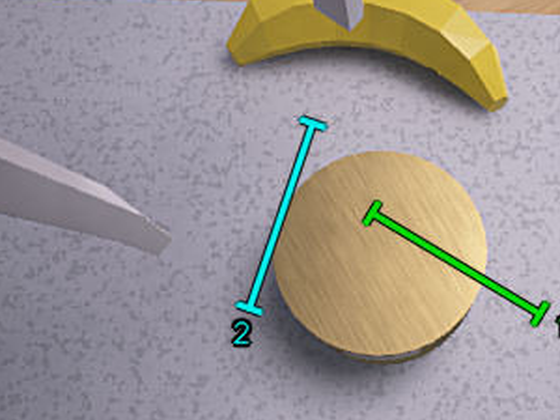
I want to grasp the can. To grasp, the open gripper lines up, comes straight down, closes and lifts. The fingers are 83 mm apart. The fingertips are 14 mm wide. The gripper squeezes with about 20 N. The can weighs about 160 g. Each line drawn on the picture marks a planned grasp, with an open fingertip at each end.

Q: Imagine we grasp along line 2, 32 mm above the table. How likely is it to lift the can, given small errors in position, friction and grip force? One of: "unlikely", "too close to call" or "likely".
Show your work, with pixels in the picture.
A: Open fingertips: [249, 308] and [312, 123]
Way in: clear.
The fingers overlap it by 3 mm from their tips.
They meet a corner or a slope.
That's too steep for friction to hold.
Answer: unlikely
